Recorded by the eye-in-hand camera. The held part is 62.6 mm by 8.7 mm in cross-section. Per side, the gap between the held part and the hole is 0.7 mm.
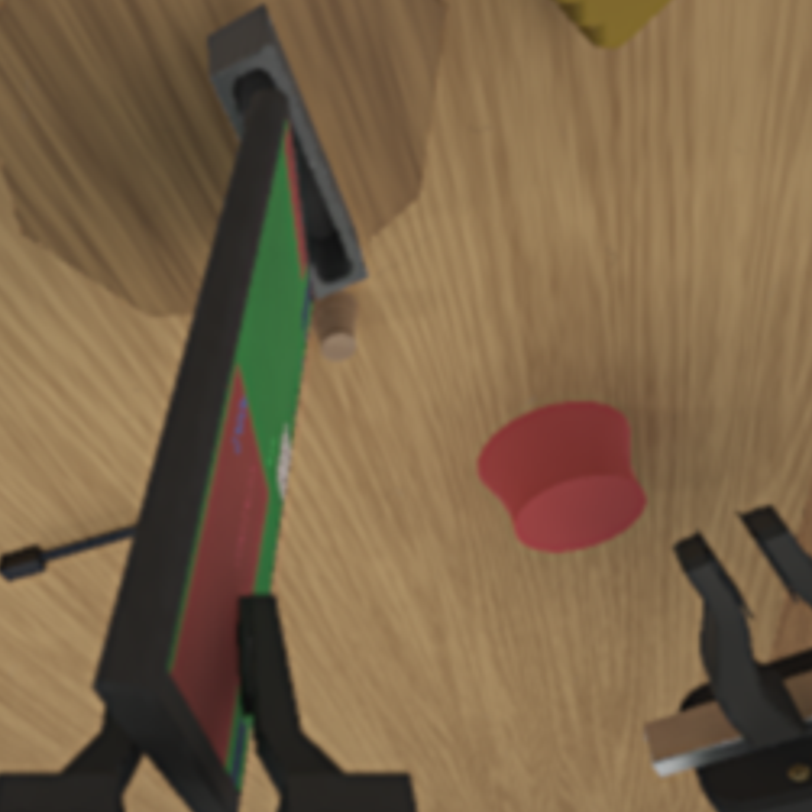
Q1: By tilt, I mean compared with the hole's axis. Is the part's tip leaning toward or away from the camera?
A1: It's leaning toward the camera.
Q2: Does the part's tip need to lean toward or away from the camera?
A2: It needs to lean away from the camera.
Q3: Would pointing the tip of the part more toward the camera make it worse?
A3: Yes
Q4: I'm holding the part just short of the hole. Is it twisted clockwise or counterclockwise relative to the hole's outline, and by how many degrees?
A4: Clockwise, 15.4 degrees.
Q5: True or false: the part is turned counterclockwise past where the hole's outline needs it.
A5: False
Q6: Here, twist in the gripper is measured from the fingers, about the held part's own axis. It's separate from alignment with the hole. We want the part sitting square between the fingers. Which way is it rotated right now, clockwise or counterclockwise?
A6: Right now it's rotated counterclockwise, by 13.5°.
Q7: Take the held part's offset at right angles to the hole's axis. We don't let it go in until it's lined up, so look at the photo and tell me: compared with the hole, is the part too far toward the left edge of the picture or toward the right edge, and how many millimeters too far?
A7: Toward the left edge, 3.9 mm
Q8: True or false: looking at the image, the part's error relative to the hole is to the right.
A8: False
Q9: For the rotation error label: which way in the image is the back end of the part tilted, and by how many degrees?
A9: Left, 12.3°
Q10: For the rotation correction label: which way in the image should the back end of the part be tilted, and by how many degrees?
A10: Right, 12.3°
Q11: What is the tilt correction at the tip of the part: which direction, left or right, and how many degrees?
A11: Left, 12.3°
